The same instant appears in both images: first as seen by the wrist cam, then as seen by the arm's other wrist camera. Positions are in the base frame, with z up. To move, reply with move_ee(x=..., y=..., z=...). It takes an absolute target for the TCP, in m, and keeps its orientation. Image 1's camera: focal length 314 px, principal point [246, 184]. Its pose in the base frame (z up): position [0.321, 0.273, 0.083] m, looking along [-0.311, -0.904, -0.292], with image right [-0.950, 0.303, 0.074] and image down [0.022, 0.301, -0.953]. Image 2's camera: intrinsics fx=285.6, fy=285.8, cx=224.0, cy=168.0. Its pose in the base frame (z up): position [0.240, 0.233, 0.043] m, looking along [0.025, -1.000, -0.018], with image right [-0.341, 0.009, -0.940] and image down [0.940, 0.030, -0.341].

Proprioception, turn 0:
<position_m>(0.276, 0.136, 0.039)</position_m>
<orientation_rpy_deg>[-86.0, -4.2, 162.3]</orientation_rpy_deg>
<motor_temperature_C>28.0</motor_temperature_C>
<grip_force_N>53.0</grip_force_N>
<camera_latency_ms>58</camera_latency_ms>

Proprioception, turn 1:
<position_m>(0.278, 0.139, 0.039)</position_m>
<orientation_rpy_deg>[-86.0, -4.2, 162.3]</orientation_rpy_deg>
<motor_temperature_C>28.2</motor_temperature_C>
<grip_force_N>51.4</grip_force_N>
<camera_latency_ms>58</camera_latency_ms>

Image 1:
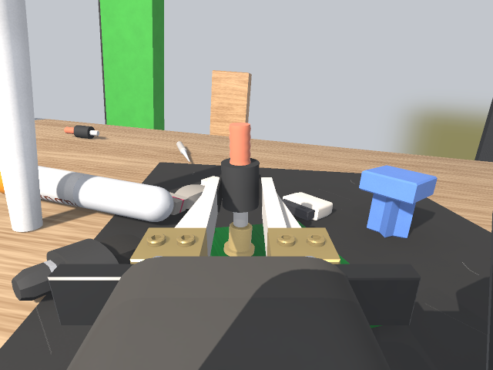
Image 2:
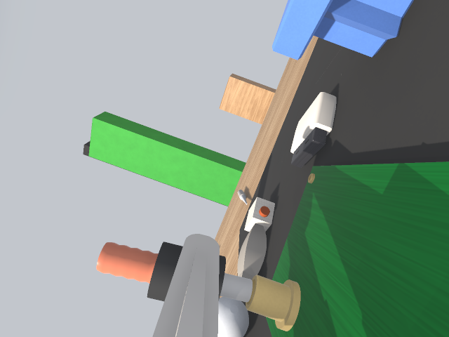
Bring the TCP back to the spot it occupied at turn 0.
move_ee(x=0.276, y=0.136, z=0.039)

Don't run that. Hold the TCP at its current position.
move_ee(x=0.278, y=0.139, z=0.039)
